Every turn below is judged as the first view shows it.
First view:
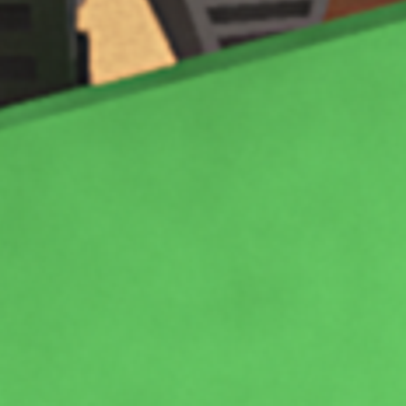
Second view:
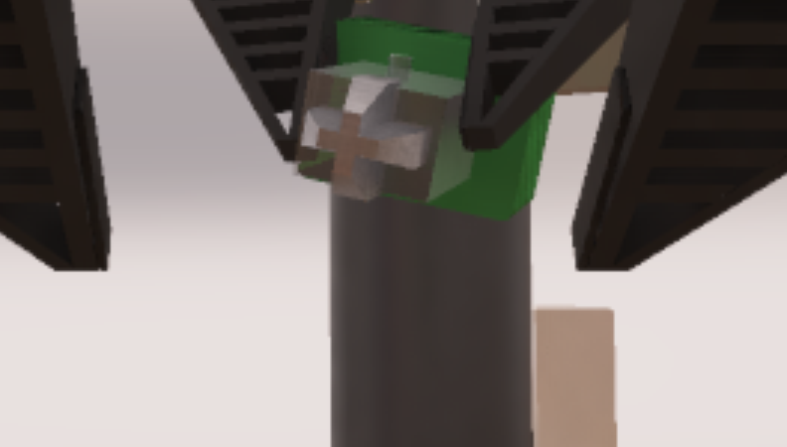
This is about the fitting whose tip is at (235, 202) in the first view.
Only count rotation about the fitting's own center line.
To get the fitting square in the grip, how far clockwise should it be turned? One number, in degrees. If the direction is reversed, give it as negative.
+15

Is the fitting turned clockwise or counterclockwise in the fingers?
Counterclockwise
